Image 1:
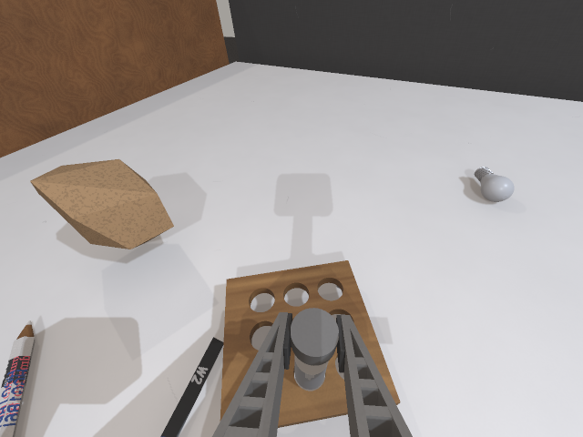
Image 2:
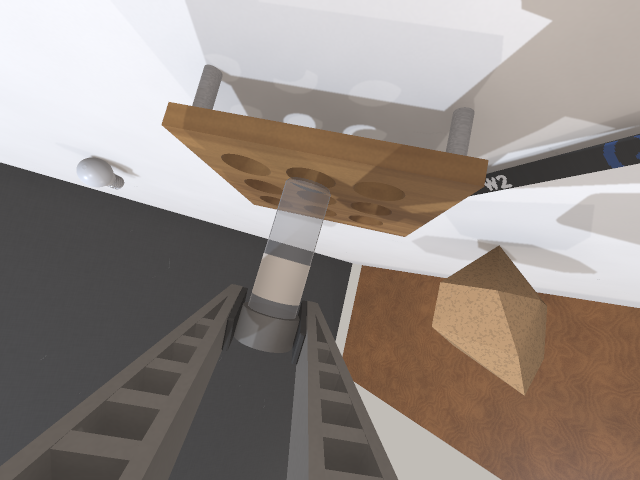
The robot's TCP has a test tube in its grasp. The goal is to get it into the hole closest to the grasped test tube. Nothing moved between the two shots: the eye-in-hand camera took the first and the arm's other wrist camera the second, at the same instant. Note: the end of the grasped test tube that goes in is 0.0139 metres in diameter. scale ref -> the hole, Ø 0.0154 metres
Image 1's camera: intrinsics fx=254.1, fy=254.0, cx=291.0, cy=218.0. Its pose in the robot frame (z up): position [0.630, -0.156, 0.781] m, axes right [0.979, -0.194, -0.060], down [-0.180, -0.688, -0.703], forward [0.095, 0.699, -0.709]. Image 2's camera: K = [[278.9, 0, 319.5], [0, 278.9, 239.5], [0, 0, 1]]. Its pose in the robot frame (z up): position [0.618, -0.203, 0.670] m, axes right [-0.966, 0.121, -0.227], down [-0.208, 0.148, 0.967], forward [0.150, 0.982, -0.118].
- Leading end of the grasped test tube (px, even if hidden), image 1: (309, 372)
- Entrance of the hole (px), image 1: (309, 371)
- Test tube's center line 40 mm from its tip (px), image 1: (313, 338)
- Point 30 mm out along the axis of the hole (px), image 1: (308, 351)
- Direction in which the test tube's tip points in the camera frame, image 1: [0.01, 0.73, 0.69]
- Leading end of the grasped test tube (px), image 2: (309, 185)
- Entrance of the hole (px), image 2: (310, 178)
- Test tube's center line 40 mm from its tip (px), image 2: (269, 317)
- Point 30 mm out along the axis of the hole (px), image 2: (287, 276)
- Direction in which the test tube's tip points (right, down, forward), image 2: [0.28, -0.96, 0.09]
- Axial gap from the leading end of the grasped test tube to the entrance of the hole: 2.6 mm
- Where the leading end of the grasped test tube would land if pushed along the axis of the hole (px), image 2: (311, 177)
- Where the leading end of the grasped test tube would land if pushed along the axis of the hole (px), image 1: (309, 374)
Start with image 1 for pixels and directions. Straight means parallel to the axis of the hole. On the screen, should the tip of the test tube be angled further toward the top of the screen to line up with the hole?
Yes
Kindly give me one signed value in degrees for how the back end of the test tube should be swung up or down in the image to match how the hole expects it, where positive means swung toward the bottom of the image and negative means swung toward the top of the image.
+2°
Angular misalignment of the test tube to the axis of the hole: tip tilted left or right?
Left
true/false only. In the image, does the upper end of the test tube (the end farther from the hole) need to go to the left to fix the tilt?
true
